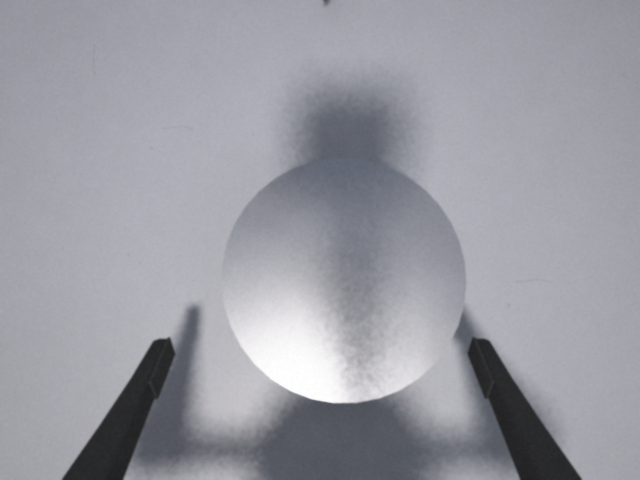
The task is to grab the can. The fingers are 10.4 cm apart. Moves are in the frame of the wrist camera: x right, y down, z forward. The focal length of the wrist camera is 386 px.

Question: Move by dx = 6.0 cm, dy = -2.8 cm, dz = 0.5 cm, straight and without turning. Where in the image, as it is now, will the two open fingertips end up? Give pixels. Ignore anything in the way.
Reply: (344, 266) and (629, 265)

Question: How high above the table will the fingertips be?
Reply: 2.9 cm

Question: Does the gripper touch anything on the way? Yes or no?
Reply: Yes

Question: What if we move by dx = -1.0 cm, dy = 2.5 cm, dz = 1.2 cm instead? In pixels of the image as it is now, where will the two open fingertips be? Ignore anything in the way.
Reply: (157, 402) and (430, 402)

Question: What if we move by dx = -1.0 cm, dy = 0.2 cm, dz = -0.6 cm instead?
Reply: (136, 355) and (448, 355)

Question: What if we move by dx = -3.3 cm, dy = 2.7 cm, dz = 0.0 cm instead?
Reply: (78, 423) and (374, 423)

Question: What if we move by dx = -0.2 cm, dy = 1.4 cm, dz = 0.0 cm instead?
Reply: (166, 386) and (462, 386)

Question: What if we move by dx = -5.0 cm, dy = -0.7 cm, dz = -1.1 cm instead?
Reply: (6, 332) and (327, 331)
